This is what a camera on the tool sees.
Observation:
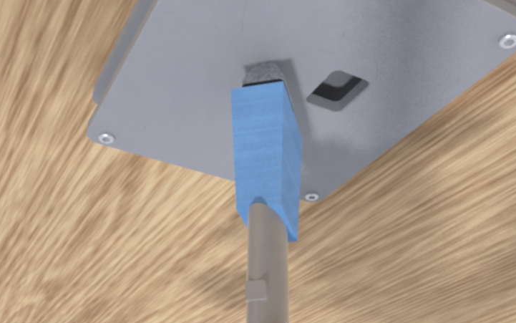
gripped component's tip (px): (268, 71)
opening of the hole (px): (336, 93)
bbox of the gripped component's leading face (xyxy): [254, 60, 281, 81]
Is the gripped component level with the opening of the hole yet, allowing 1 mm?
yes
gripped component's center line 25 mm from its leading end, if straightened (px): (268, 157)
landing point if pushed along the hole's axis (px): (268, 70)
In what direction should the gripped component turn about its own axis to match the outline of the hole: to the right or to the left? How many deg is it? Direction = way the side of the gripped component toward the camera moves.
42.3° right
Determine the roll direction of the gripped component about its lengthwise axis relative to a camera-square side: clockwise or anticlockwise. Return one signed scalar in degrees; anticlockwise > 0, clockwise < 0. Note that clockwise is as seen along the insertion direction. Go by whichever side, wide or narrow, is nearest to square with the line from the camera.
+13.1
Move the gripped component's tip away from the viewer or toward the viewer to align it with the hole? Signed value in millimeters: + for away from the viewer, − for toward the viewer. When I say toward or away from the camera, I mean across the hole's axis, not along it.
+10.0
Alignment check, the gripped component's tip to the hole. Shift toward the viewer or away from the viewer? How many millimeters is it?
10.0 mm away
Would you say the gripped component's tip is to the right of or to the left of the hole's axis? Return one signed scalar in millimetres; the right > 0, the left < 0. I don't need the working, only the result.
-17.0
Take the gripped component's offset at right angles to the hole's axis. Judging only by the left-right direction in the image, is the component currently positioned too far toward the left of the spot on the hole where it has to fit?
Yes
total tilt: 0.0°
